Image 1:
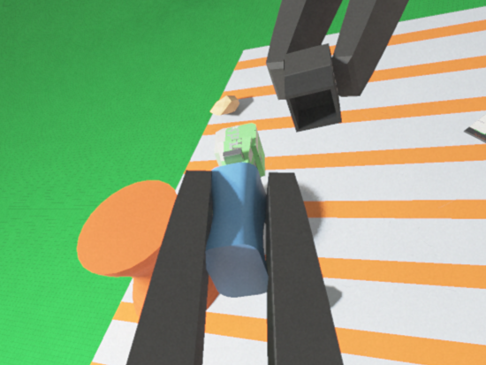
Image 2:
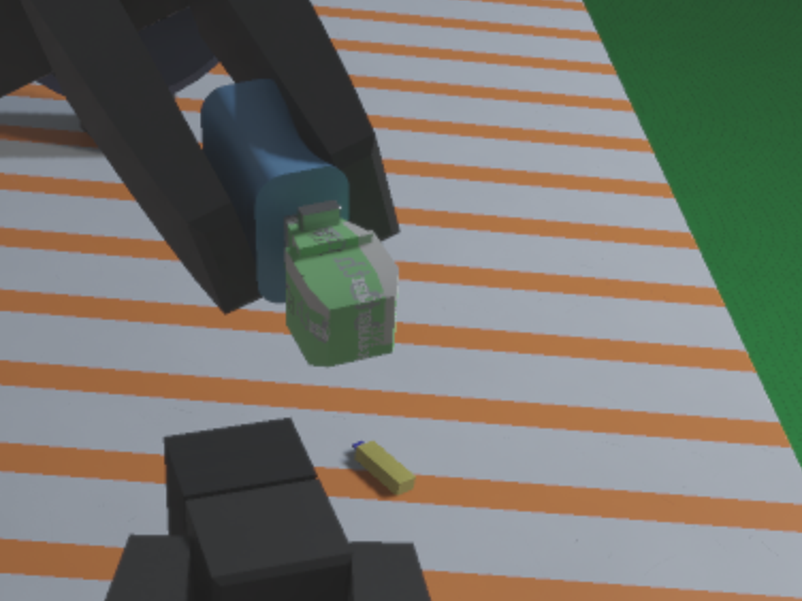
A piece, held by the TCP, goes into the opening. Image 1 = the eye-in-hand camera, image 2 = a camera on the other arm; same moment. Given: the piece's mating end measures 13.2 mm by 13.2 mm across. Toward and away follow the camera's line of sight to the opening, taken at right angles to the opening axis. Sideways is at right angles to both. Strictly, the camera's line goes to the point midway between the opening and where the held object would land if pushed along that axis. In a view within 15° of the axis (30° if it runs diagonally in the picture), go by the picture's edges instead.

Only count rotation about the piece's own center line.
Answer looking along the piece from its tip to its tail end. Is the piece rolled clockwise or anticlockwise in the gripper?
clockwise
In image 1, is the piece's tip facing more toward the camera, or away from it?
away
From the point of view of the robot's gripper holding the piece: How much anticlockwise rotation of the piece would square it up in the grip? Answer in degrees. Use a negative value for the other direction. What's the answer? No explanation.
-16
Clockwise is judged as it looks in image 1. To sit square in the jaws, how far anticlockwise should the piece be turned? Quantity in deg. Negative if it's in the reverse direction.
-16
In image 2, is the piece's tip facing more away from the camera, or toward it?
toward
